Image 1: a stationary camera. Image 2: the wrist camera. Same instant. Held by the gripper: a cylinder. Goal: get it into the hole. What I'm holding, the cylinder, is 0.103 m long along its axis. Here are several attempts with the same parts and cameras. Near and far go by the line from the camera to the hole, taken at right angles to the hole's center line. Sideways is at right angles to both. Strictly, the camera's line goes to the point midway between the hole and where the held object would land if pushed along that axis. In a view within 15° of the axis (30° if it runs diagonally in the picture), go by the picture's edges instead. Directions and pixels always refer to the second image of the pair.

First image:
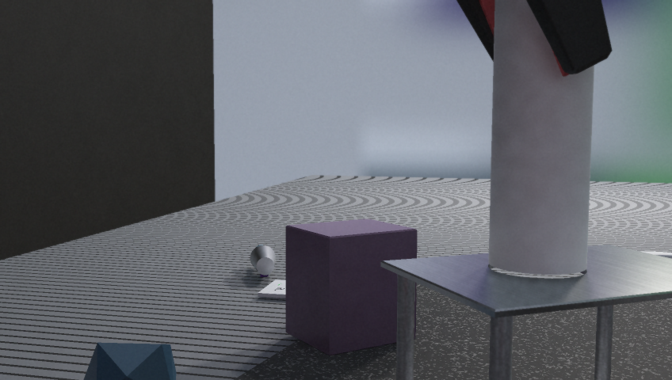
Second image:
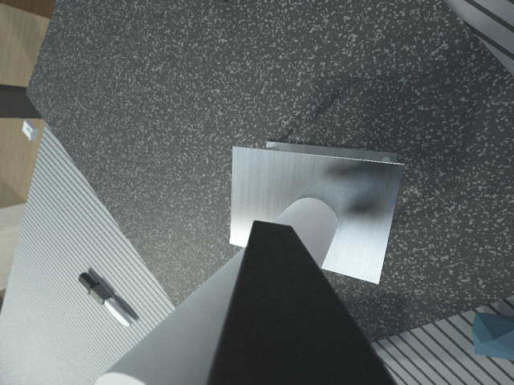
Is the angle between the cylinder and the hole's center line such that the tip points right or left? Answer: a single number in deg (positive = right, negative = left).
0

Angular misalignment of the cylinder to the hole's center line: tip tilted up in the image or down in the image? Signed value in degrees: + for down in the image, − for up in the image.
0

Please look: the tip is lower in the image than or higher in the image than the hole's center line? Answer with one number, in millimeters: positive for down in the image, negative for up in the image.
0.0

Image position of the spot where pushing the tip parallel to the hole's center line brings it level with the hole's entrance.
(310, 222)

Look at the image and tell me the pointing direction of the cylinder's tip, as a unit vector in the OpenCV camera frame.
[0.42, -0.23, 0.88]

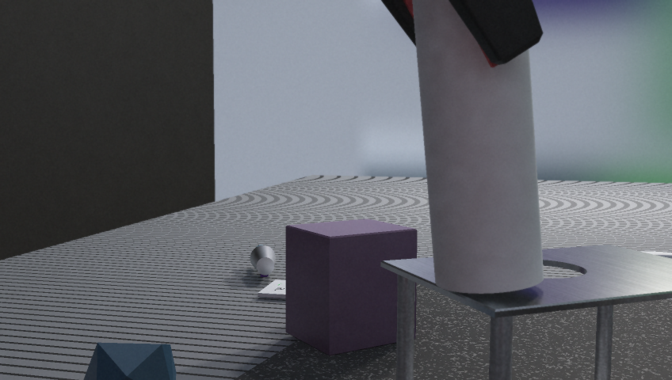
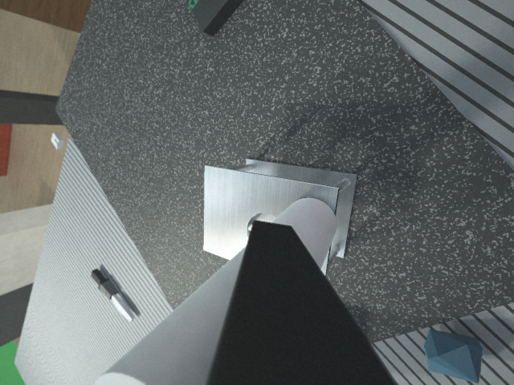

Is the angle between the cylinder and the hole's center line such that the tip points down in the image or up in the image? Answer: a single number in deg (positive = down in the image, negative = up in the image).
-5

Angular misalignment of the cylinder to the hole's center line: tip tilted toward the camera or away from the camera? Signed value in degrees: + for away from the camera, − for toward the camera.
3

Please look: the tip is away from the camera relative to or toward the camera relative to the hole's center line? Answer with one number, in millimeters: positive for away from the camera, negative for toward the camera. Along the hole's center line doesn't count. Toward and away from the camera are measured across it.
-27.3

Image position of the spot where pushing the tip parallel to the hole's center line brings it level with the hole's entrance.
(311, 221)

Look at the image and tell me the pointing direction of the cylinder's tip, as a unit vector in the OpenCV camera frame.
[0.42, -0.23, 0.88]
